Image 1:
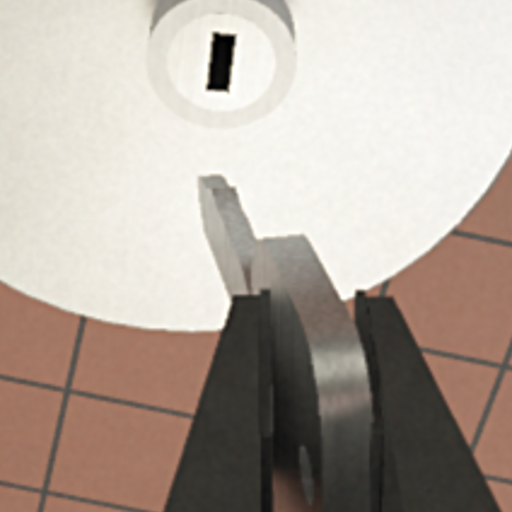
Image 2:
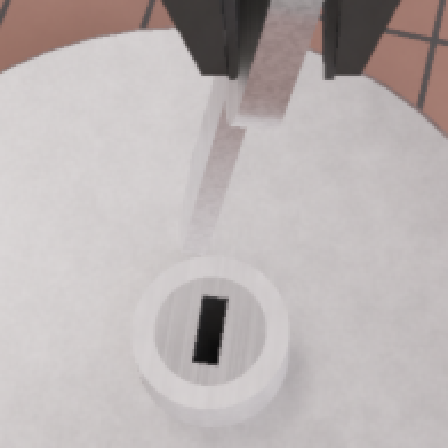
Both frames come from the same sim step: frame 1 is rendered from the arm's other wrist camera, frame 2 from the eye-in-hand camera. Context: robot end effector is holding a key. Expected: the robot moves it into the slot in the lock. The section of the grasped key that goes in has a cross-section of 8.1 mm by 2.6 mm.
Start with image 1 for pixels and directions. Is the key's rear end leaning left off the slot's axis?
no

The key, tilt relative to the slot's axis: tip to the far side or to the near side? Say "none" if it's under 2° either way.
far side

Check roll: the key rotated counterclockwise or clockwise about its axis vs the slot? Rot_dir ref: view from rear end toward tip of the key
counterclockwise
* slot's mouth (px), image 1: (221, 62)
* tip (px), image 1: (209, 184)
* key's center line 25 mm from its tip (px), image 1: (255, 293)
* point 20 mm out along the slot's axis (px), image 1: (217, 138)
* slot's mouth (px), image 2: (210, 330)
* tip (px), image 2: (190, 234)
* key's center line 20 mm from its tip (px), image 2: (221, 126)
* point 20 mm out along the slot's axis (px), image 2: (201, 271)
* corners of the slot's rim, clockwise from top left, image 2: (202, 295), (228, 298), (218, 366), (191, 362)
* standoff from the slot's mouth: 30.3 mm
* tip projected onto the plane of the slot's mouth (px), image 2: (204, 329)
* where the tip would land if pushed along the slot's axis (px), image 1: (215, 62)

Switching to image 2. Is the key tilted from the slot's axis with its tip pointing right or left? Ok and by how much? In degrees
13° left
